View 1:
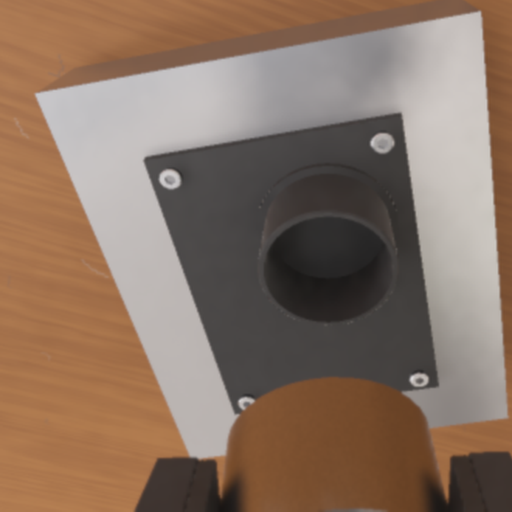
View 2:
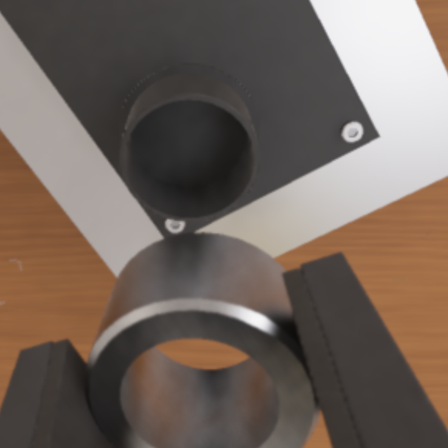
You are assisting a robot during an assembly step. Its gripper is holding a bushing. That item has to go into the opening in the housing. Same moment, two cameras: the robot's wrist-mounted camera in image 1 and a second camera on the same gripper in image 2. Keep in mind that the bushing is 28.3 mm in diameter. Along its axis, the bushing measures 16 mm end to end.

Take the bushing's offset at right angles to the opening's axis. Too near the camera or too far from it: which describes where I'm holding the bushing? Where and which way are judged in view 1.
Too near the camera.

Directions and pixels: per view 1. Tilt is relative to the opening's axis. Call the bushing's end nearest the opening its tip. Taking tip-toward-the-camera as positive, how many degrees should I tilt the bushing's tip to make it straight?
-5 degrees
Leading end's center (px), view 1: (329, 444)
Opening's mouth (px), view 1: (328, 272)
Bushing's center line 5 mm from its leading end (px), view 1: (331, 482)
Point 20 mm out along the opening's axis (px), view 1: (329, 339)
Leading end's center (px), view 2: (204, 317)
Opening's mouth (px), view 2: (188, 161)
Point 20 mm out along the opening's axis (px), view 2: (189, 205)
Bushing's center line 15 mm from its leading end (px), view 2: (199, 395)
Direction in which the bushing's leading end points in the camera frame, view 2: [0.13, -0.34, 0.93]
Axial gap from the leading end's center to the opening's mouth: 45.0 mm
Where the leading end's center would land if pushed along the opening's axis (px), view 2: (198, 181)
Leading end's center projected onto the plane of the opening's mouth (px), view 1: (327, 252)

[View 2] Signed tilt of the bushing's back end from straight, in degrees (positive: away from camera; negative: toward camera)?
-3°
